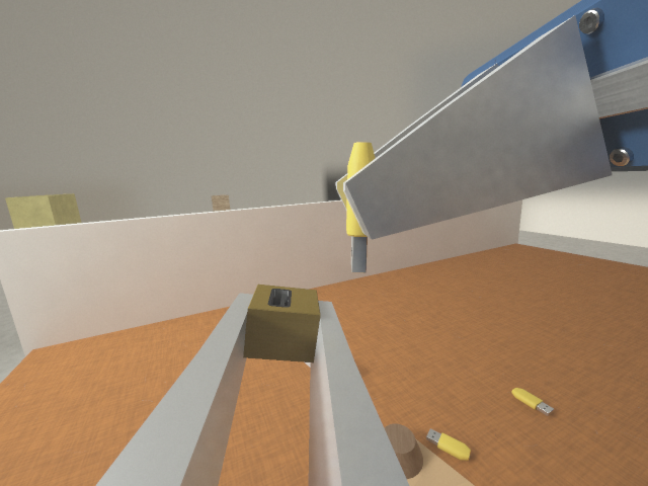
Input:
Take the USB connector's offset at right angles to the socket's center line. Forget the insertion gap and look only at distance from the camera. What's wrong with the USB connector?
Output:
Too far from the camera.
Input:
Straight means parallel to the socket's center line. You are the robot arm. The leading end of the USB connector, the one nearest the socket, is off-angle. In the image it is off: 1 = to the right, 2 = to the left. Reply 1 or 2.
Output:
1
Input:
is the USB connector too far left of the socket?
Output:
no
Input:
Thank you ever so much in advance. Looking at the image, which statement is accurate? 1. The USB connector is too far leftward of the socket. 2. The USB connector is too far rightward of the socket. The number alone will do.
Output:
2
